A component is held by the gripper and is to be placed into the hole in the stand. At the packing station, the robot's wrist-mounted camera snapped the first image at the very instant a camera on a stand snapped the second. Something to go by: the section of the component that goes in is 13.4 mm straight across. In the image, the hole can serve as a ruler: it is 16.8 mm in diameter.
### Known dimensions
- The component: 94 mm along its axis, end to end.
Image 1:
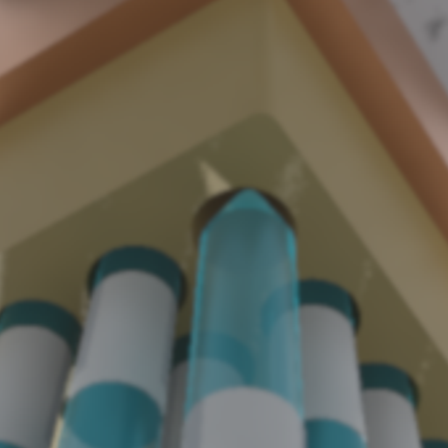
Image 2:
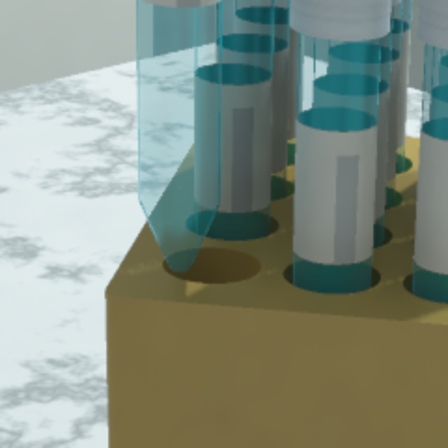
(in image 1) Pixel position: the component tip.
(248, 198)
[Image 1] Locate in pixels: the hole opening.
(243, 232)
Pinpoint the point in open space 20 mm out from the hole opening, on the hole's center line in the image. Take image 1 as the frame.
(241, 317)
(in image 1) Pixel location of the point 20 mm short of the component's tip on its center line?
(246, 282)
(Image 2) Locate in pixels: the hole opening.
(212, 265)
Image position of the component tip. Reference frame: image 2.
(180, 268)
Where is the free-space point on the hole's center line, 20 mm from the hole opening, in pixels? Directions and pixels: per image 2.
(212, 153)
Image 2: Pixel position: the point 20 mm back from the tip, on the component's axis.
(179, 154)
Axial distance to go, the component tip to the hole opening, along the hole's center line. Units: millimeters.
1.2 mm
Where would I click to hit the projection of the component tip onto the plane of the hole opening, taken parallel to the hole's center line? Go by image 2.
(180, 274)
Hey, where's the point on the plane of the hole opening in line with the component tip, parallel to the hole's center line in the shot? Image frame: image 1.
(248, 194)
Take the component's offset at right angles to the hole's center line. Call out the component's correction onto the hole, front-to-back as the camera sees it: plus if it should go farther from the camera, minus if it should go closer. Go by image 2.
+4.6 mm
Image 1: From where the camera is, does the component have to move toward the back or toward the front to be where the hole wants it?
back
